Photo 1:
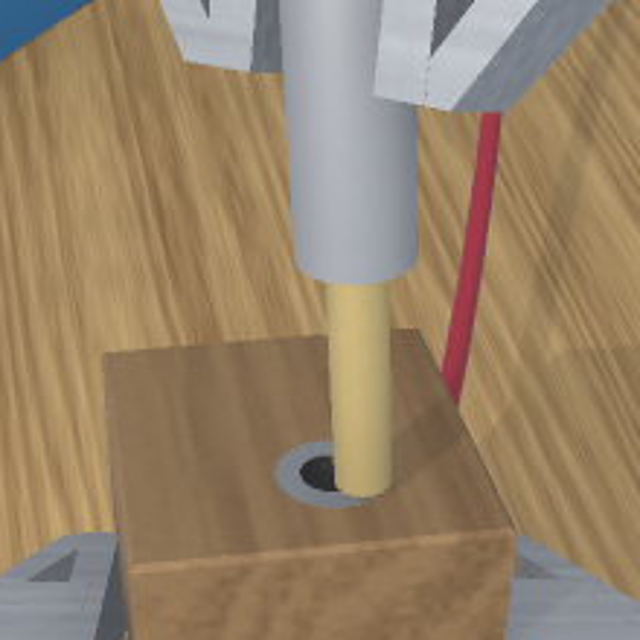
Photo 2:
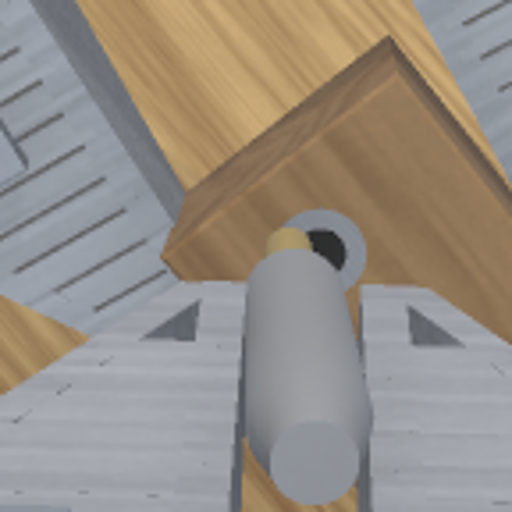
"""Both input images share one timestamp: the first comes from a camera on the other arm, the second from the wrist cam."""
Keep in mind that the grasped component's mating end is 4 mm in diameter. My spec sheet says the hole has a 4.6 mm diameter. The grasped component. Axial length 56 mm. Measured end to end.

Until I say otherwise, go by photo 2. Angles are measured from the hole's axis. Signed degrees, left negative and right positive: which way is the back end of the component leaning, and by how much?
+3°
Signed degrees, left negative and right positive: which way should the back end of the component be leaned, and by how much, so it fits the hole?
-3°
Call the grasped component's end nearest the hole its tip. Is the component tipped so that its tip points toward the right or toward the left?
Its tip points toward the left.
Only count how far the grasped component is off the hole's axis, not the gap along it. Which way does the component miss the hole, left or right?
left
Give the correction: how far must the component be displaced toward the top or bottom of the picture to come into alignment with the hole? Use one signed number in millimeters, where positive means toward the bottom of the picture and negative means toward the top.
+1 mm
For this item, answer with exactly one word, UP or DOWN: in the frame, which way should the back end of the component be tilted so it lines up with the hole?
DOWN
